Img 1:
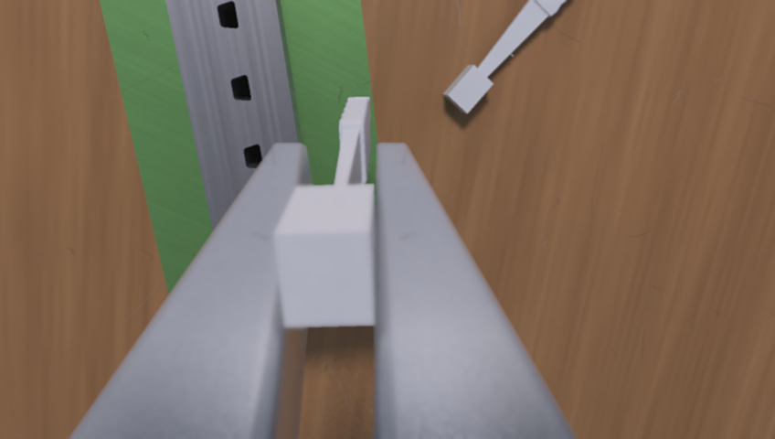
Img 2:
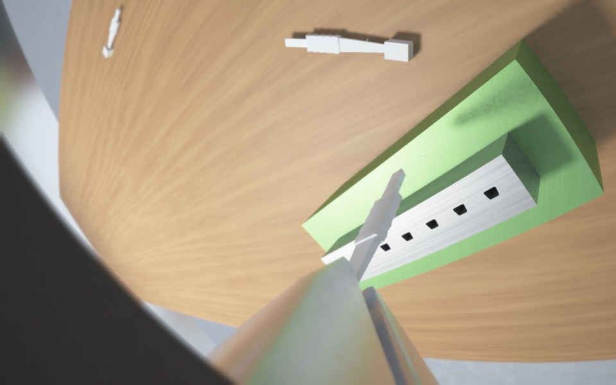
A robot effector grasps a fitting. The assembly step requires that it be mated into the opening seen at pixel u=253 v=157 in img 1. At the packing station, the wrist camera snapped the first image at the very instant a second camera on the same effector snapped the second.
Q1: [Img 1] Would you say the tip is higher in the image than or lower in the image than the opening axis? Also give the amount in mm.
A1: 9.8 mm higher
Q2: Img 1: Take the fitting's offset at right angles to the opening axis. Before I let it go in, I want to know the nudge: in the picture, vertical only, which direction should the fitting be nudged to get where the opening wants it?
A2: Down
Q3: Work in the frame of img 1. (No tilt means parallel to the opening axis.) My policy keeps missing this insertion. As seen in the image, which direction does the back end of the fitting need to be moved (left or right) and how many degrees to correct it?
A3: Right, 6.2 degrees
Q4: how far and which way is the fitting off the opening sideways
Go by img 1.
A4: 22.0 mm right
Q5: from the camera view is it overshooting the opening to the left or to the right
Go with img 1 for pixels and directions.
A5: to the right
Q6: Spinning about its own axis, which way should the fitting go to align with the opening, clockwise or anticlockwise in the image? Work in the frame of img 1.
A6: It should go anticlockwise.
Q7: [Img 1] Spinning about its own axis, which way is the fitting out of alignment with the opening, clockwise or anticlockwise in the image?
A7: It's out clockwise.
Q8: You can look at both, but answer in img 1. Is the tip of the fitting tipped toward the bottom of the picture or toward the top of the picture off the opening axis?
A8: Up
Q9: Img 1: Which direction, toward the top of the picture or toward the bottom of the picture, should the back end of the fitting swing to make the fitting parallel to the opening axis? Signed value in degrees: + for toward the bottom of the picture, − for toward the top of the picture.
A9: -7.2
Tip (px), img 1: [362, 108]
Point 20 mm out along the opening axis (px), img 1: [239, 174]
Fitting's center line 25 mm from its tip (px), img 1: [356, 139]
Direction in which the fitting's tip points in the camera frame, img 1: [0.00, -0.37, 0.93]
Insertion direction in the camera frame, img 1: [-0.11, -0.25, 0.96]
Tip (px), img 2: [399, 174]
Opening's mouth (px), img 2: [460, 210]
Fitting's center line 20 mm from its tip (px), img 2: [383, 210]
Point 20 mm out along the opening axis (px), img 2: [442, 248]
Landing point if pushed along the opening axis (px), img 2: [404, 168]
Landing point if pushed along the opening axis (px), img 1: [361, 107]
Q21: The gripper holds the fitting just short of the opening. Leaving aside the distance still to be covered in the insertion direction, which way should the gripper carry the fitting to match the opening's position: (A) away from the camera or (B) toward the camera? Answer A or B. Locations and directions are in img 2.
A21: A
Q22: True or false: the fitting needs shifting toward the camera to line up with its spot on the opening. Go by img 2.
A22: False
